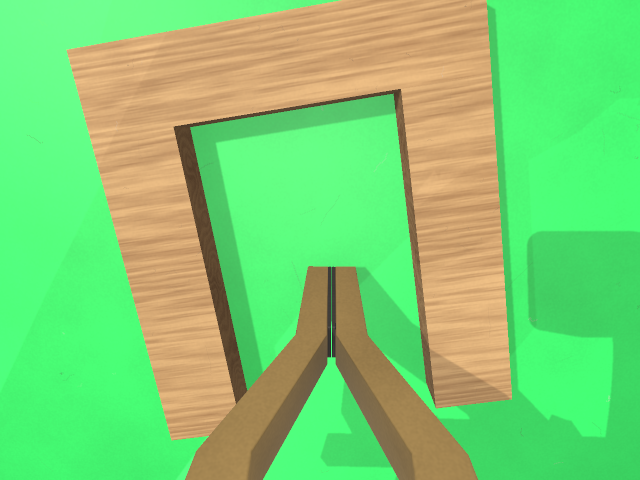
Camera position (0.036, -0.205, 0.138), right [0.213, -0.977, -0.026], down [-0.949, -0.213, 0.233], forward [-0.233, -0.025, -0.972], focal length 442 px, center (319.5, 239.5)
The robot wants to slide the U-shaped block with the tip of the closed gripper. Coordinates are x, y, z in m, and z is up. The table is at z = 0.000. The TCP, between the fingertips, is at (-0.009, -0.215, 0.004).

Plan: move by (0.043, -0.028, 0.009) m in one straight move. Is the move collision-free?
No.

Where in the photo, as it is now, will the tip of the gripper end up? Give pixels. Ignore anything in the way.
(465, 168)

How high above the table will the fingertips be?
0.013 m
